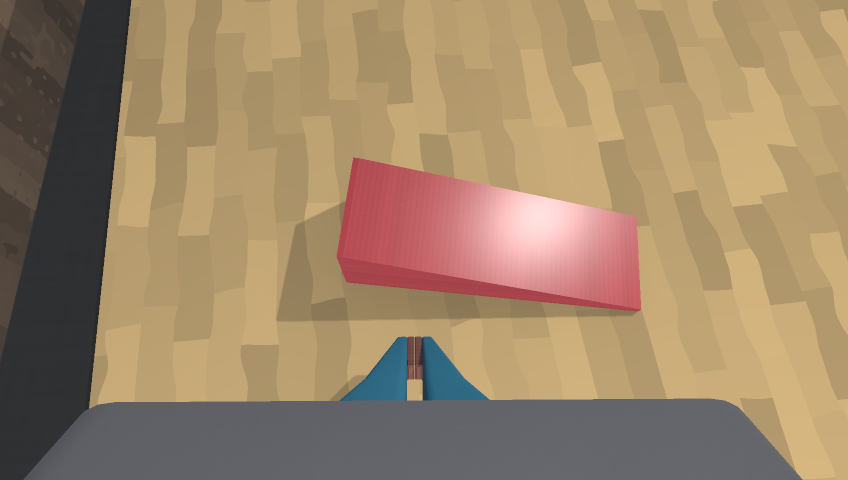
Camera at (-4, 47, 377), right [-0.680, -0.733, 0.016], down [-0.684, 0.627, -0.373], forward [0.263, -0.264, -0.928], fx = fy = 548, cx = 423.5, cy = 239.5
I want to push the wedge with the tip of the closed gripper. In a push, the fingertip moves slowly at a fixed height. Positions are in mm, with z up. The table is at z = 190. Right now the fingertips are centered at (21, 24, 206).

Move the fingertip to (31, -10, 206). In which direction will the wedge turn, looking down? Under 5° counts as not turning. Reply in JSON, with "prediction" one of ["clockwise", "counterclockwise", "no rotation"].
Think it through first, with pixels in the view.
The push goes from (414, 342) to (469, 252).
In the view, it goes mostly up.
The center of mass is at (458, 237). Projected to the push's height, it's at (459, 230).
The push's line passes right of the center of mass.
Pushing up, right of the center of mass, turns it counterclockwise.
Answer: {"prediction": "counterclockwise"}
